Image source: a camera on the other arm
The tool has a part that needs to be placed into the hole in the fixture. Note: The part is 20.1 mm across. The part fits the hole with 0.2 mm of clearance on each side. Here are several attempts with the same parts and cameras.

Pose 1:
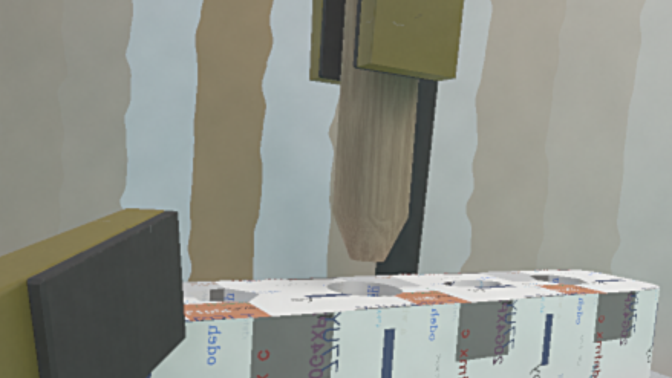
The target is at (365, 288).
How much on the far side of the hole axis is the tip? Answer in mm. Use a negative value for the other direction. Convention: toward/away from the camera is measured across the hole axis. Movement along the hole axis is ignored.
0
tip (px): (367, 259)
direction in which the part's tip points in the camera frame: [-0.08, 0.99, 0.09]
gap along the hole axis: 8 mm

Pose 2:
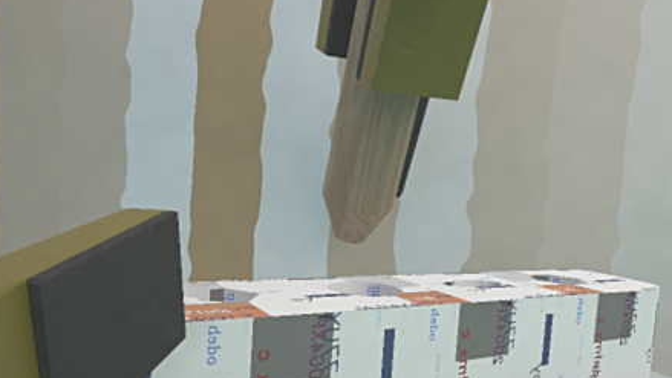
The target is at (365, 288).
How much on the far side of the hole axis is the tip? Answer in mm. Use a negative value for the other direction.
13
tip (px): (349, 236)
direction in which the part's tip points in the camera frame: [-0.23, 0.88, 0.42]
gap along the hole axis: 13 mm

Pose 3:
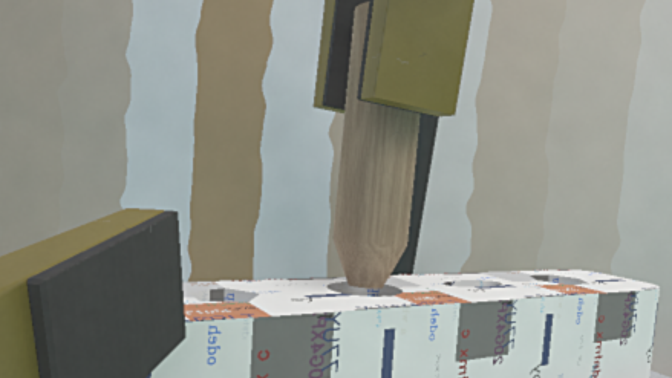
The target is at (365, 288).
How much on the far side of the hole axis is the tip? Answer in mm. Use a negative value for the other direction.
0
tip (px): (365, 286)
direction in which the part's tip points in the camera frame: [-0.10, 1.00, 0.00]
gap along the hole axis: 1 mm

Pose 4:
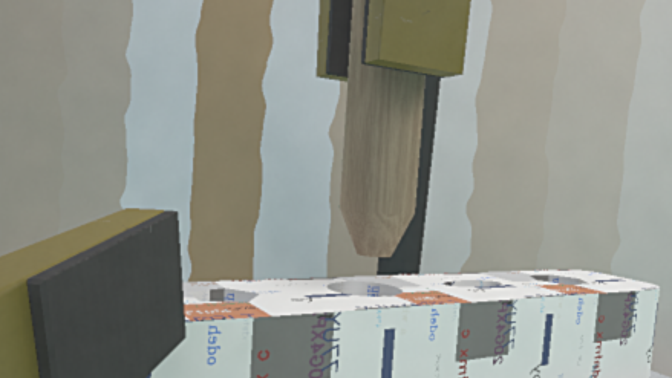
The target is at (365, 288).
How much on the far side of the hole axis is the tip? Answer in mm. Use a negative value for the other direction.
1
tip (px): (374, 254)
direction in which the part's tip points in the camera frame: [-0.08, 0.99, 0.09]
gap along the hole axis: 9 mm

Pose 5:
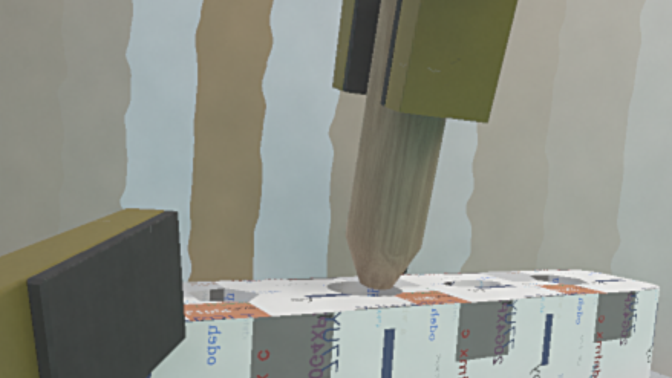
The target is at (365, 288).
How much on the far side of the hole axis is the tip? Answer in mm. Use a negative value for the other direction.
-2
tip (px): (376, 282)
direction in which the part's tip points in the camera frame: [-0.17, 0.94, 0.28]
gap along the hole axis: 2 mm

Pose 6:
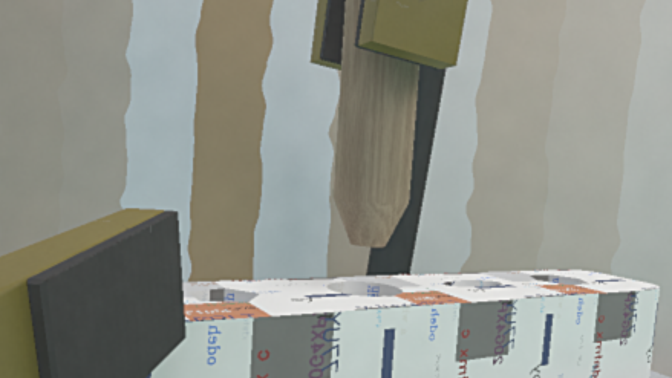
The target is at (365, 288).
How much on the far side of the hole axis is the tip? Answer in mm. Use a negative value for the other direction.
0
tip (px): (367, 244)
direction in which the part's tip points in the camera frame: [-0.08, 0.99, 0.09]
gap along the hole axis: 12 mm

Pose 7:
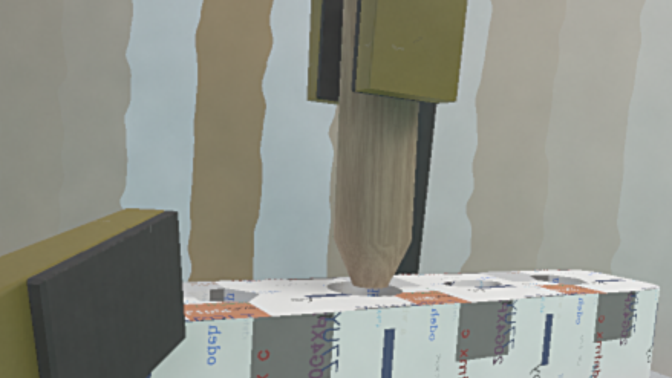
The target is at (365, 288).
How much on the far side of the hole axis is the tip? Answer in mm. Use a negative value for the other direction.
-5
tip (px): (370, 285)
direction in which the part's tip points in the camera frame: [-0.05, 1.00, 0.08]
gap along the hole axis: 2 mm

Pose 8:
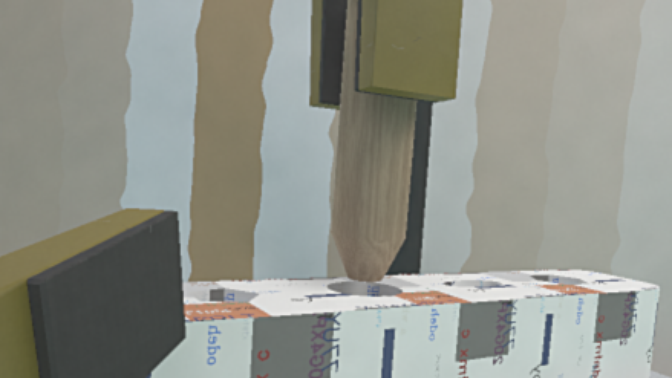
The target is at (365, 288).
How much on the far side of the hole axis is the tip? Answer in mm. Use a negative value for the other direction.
3
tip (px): (364, 278)
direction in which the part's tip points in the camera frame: [-0.08, 0.99, 0.09]
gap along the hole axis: 2 mm
